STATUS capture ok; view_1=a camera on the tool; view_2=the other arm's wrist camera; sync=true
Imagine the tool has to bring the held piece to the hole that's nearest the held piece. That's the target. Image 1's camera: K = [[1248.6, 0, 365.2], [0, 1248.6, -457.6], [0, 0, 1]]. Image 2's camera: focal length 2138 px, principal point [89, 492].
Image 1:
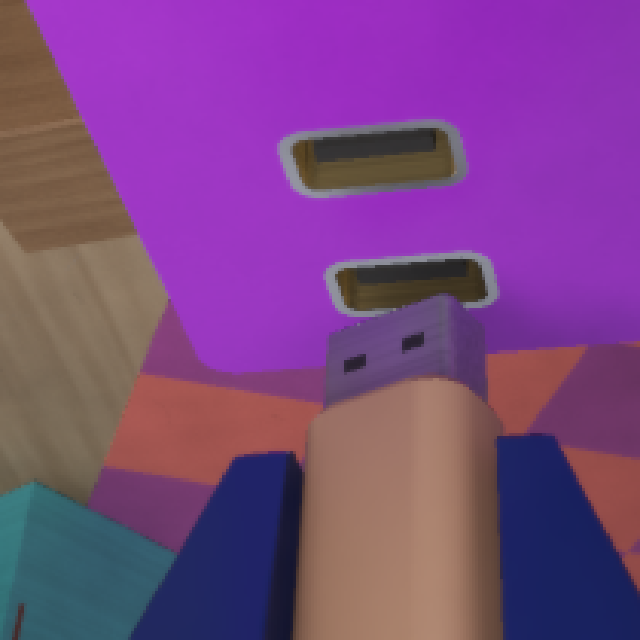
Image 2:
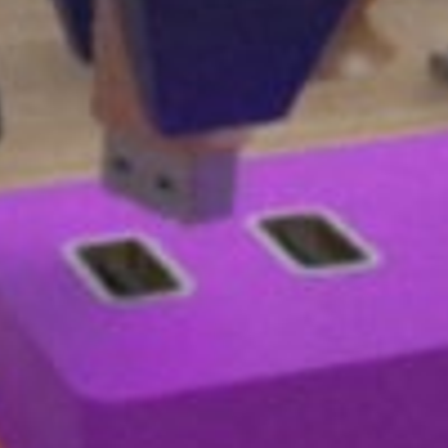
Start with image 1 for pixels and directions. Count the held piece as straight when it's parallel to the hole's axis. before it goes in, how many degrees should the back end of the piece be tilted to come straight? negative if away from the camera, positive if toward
-4°

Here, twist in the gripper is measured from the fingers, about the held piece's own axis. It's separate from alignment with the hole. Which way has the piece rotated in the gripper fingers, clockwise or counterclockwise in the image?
Counterclockwise

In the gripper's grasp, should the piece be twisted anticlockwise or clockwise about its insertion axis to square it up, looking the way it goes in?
Clockwise

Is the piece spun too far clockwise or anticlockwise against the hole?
anticlockwise

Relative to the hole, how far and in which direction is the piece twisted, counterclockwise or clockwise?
It's twisted 23° counterclockwise.

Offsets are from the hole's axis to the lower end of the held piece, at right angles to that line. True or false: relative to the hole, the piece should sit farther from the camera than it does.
True

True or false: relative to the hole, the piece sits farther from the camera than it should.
False
